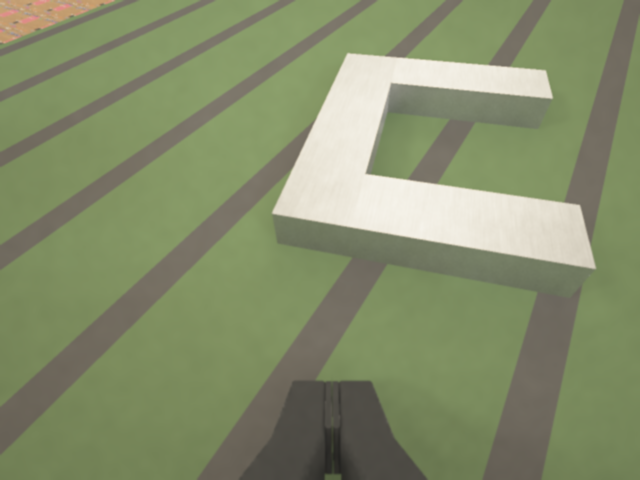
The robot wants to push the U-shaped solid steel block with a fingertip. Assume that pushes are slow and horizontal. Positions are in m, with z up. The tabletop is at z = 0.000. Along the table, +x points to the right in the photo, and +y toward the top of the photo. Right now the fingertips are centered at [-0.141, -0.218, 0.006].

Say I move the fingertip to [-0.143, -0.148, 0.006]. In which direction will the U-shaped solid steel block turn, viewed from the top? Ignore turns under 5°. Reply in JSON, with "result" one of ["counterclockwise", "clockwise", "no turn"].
{"result": "clockwise"}

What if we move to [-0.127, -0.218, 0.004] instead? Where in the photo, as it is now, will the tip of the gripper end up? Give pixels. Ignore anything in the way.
[387, 402]
